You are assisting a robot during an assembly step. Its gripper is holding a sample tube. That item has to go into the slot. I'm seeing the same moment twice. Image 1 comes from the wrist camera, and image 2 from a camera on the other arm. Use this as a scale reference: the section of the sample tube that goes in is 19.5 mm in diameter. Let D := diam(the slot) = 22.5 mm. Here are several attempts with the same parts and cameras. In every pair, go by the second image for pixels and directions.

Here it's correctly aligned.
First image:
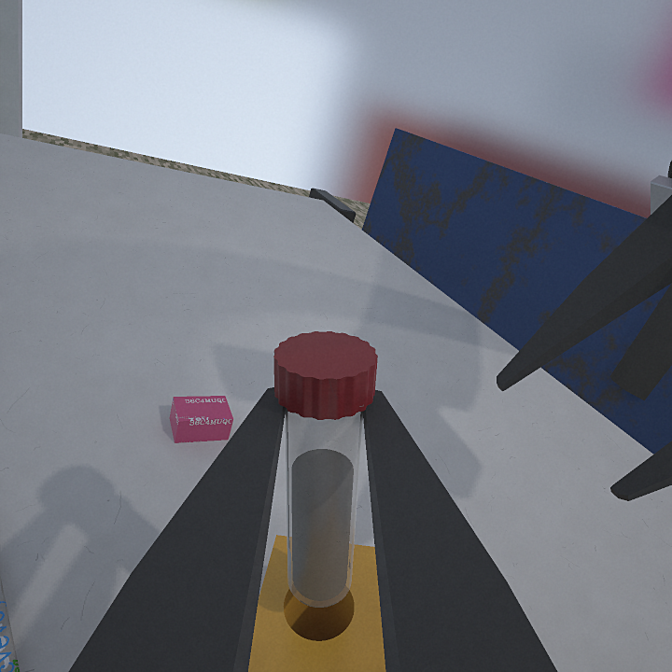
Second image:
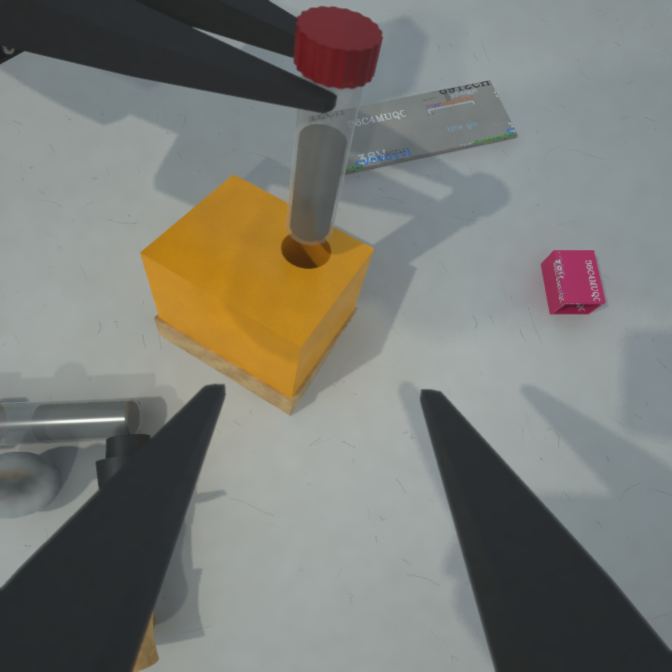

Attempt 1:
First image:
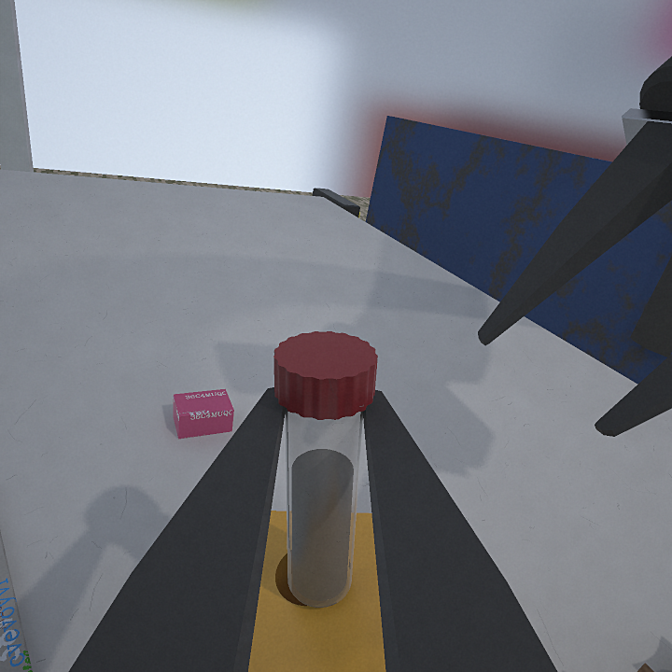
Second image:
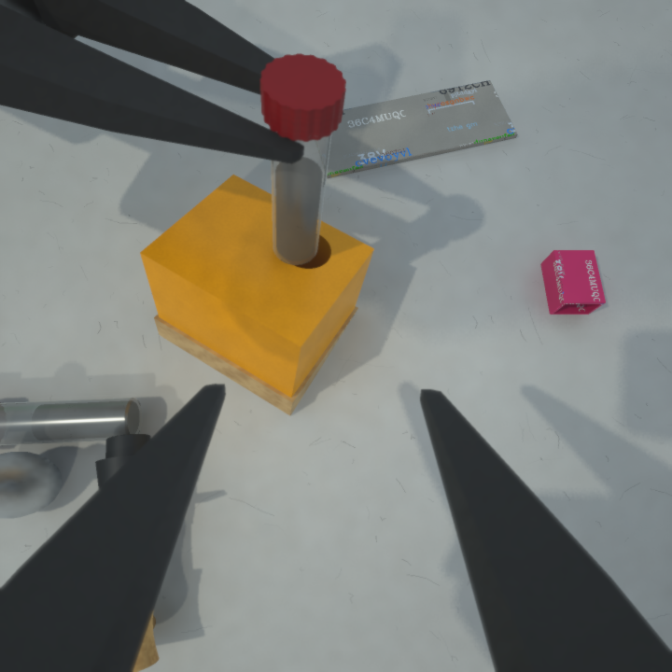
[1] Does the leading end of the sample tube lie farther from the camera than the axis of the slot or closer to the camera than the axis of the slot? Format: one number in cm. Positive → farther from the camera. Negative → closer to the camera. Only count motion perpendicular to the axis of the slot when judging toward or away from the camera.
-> -0.17
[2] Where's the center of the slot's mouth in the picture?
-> (306, 249)
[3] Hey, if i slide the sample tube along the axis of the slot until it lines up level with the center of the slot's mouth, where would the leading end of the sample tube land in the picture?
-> (295, 250)

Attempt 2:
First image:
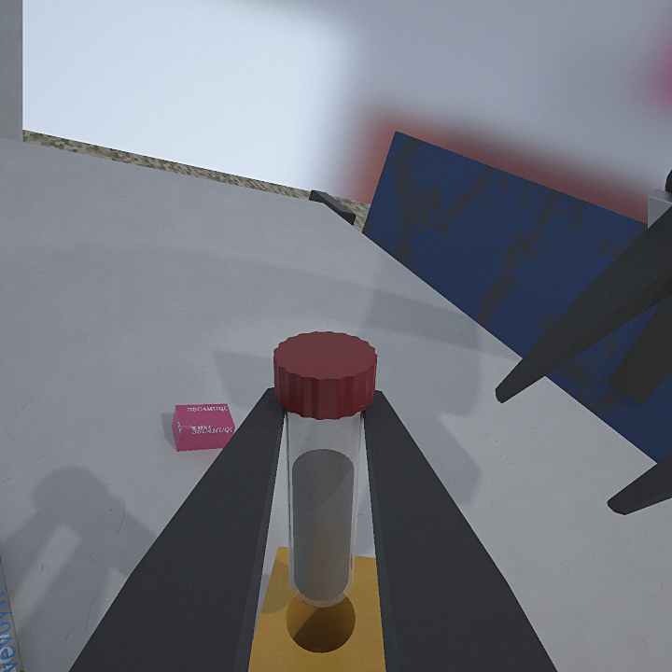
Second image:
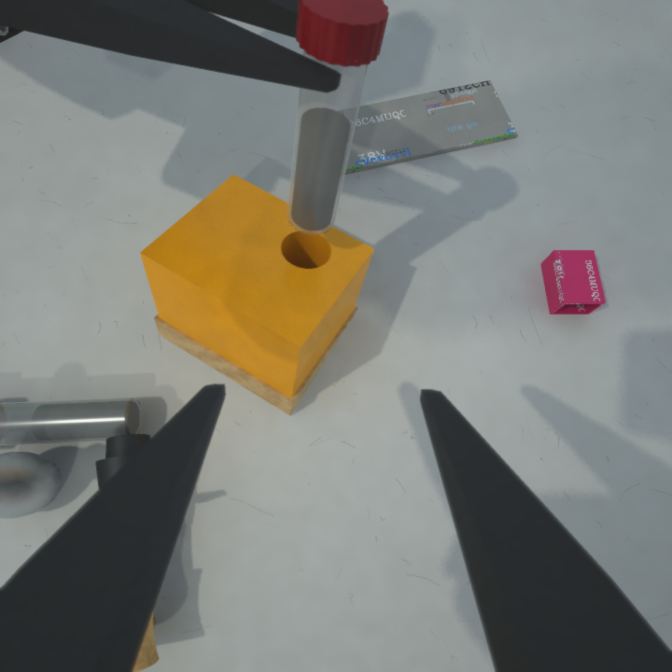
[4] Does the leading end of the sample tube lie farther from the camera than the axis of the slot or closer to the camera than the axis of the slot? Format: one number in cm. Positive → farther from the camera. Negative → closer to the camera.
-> 0.02
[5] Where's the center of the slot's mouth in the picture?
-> (306, 249)
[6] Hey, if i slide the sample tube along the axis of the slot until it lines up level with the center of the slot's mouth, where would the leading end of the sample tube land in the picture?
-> (306, 248)
